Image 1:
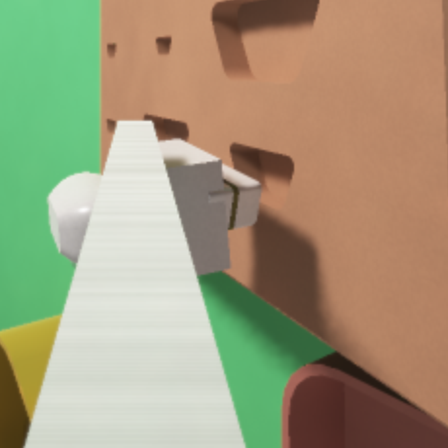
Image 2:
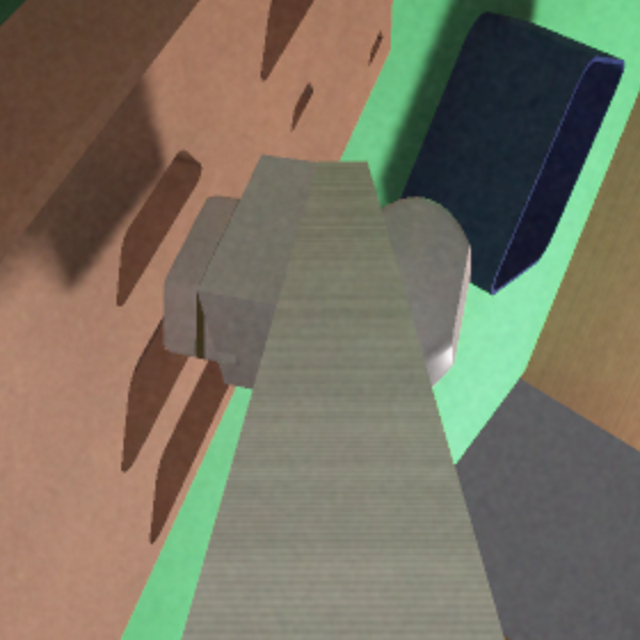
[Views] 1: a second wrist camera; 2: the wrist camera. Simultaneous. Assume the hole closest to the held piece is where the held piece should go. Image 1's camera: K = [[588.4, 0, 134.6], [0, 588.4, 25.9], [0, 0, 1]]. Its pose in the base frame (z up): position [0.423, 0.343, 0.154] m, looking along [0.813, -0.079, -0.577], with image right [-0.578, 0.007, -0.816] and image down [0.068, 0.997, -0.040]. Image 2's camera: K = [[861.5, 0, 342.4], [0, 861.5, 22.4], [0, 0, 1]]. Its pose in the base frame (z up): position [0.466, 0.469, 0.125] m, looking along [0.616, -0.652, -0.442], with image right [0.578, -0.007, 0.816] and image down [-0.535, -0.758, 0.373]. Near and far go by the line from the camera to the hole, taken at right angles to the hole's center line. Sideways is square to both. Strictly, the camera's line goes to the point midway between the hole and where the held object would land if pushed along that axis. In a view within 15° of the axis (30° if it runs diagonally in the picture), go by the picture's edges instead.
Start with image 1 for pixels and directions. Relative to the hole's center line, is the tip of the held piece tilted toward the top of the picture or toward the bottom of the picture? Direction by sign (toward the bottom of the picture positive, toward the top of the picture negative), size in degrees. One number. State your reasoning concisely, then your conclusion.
Tip at [237, 191]
30 mm back along its center line: [92, 216]
If it were straight, that would be at [94, 202]
The difference has a component of 14.1 px toward the bottom of the picture
At about 5.56 px/mm, that's 14.1 / 5.56 = 2.5 mm
Its tail end leans asin(2.5 / 30) = 5° that way, so its tip points toward the top of the picture
So: -5
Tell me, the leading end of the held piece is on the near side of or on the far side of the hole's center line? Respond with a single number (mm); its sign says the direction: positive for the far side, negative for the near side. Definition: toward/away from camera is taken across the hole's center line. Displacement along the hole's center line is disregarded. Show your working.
Image 1: tip at [237, 191], hole at [259, 175]
Image 2: tip at [193, 257], hole at [158, 214]
Let g be the gap along the axis, d the offset away from image 1's camera, and s the offset downward in image 1
s ≈ 2.9 mm
In image 1 it looks 4.8 mm out along the axis: 0.86 g + 0.51 d - 0.01 s = 4.8
In image 2 it looks 4.1 mm across the axis (down is positive): -0.94 d - 0.34 s = 4.1
Solving: g = 8.8 mm, d = -5.4 mm
So: -5.4
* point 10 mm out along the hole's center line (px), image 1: [218, 178]
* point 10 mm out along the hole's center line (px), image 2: [220, 233]
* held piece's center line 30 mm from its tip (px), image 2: [405, 293]
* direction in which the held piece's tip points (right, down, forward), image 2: [-0.96, -0.09, 0.26]
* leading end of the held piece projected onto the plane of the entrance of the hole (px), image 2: [136, 239]
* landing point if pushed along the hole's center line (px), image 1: [274, 188]
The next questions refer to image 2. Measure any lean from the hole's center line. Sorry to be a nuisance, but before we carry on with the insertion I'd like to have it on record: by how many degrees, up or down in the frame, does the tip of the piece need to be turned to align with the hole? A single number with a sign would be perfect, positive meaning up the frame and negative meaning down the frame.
+7°
